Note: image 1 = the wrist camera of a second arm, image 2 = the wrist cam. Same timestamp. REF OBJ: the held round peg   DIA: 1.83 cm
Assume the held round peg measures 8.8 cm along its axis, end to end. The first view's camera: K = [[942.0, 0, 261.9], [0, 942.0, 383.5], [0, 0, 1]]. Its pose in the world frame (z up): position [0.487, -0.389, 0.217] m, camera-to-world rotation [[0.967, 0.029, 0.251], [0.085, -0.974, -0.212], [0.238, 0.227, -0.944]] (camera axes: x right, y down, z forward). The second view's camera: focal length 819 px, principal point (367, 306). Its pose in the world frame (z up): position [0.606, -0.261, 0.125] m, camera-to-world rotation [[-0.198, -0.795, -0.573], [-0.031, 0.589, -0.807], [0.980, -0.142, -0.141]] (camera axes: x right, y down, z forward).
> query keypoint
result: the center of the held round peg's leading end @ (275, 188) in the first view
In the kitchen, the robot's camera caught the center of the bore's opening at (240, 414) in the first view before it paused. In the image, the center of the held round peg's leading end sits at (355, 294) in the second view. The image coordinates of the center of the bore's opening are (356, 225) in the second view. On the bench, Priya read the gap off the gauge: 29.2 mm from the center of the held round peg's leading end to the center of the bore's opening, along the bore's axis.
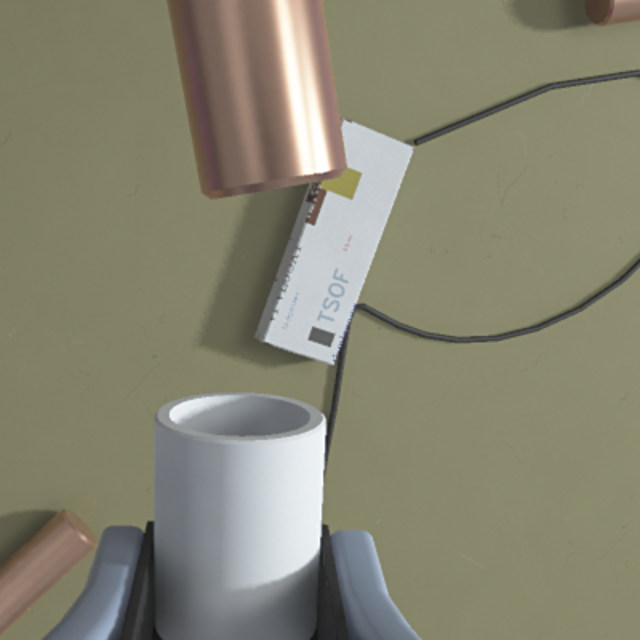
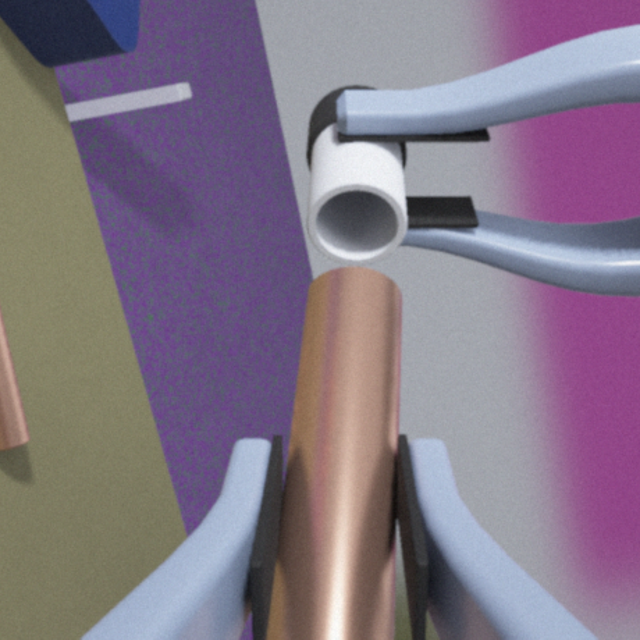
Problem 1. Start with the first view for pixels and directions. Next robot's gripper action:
Tilt the held round peg's tail end 11° right and 3° to the near side, pivoting on its tip. Shift the held round peg 3.7 mm left. Then guide it straight in.
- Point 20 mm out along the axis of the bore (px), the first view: (243, 262)
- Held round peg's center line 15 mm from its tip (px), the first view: (254, 63)
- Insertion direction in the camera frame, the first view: [-0.03, 0.97, 0.26]
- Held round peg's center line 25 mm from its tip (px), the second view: (347, 404)
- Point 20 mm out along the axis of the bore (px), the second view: (356, 280)
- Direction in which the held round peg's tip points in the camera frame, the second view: [0.05, -0.77, 0.63]
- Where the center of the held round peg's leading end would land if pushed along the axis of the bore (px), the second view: (355, 211)
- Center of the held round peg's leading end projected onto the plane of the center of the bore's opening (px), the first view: (268, 414)
